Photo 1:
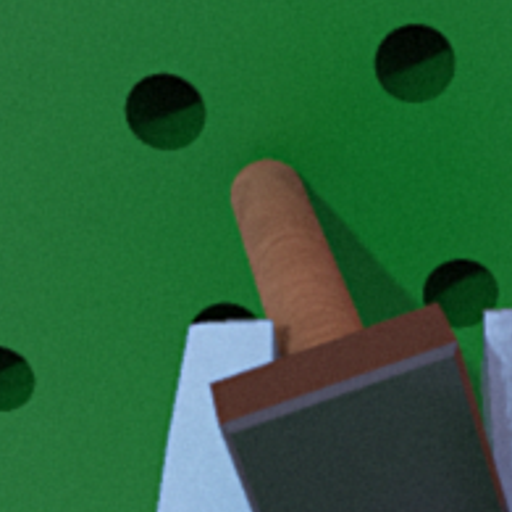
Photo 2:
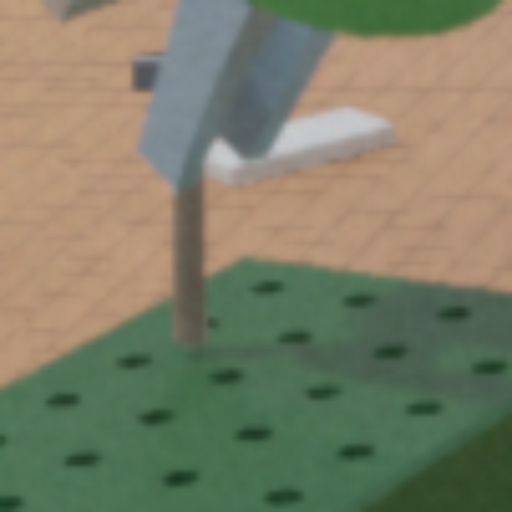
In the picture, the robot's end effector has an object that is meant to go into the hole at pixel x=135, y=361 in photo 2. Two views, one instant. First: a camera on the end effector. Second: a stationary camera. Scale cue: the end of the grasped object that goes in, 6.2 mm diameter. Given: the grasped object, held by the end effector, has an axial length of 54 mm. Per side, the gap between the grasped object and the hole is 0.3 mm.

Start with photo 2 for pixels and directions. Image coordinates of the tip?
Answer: (190, 341)

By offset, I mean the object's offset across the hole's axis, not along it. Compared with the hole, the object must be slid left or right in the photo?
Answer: Left

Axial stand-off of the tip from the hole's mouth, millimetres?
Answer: 2.5 mm

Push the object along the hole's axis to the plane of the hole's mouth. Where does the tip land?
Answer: (191, 354)

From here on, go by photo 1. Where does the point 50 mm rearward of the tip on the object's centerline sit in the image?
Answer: (365, 464)

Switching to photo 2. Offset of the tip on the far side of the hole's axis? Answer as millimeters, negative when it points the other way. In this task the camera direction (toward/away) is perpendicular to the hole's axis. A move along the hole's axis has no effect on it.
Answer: +0.4

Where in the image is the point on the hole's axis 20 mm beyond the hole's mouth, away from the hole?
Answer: (123, 259)

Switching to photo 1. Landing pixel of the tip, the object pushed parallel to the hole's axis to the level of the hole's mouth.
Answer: (268, 184)

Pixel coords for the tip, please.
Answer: (267, 195)

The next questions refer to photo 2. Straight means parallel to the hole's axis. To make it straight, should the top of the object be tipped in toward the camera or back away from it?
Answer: It should be tipped 9 degrees in toward the camera.

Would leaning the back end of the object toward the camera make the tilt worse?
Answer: No

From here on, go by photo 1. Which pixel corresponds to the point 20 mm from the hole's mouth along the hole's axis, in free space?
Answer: (138, 203)

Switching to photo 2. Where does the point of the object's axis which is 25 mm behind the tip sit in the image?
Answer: (188, 208)

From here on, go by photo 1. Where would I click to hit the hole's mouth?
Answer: (165, 112)
